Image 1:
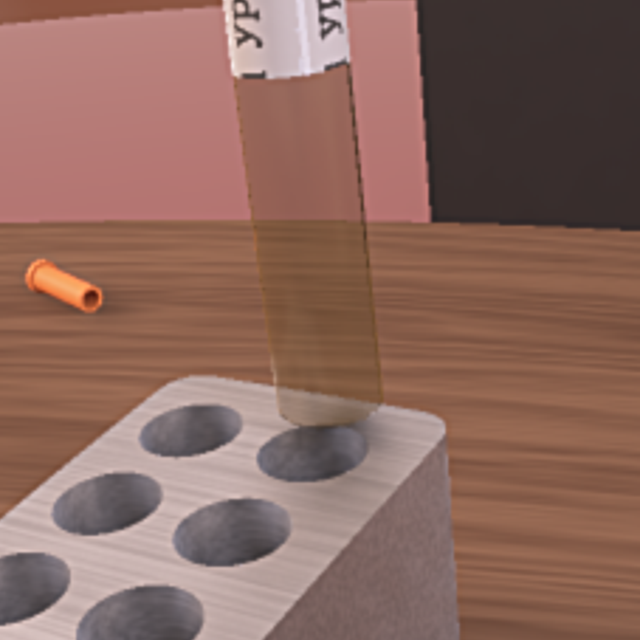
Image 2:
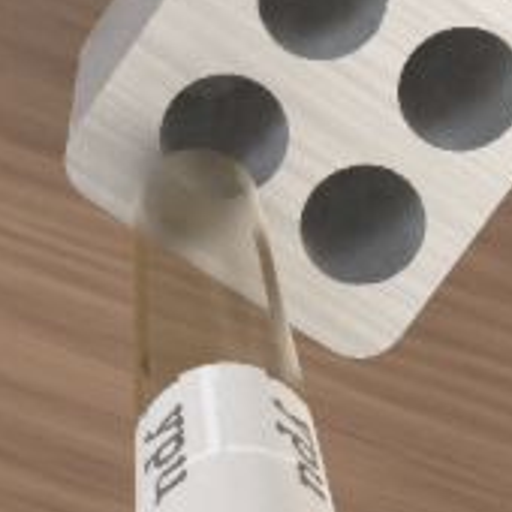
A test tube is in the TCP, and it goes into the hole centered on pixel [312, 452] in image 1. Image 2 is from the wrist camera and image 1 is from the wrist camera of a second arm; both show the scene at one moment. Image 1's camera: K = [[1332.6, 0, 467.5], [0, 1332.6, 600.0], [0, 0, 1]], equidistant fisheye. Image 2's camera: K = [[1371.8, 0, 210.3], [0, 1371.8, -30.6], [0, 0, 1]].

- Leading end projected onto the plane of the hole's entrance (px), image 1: (333, 422)
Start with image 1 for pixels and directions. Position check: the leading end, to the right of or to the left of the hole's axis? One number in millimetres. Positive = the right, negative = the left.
+4
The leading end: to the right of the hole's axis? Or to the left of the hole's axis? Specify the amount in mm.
Right, 4 mm
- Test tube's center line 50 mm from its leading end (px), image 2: (220, 406)
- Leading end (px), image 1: (331, 407)
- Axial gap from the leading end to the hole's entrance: 3 mm
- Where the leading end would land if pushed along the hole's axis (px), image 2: (194, 198)
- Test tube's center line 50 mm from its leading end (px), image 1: (295, 108)
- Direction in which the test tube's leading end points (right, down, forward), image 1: [0.06, 0.83, 0.56]
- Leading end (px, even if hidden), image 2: (195, 205)
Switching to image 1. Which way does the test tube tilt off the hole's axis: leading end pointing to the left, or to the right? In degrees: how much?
0°
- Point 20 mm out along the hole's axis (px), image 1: (297, 339)
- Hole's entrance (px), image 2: (224, 136)
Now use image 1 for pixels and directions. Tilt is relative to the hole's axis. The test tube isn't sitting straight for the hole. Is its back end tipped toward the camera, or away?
Away
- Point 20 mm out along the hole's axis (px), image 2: (235, 186)
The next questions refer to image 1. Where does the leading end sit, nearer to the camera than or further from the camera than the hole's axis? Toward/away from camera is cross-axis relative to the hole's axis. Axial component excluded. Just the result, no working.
Further
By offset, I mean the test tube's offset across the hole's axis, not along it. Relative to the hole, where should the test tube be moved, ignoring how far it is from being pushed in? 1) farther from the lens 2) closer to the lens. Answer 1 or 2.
2
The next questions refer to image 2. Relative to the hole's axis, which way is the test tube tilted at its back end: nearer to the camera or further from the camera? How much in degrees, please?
Further, 3°
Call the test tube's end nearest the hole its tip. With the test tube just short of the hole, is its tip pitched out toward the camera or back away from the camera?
Out toward the camera
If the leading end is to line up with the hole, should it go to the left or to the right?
Right
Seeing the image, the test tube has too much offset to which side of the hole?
The left
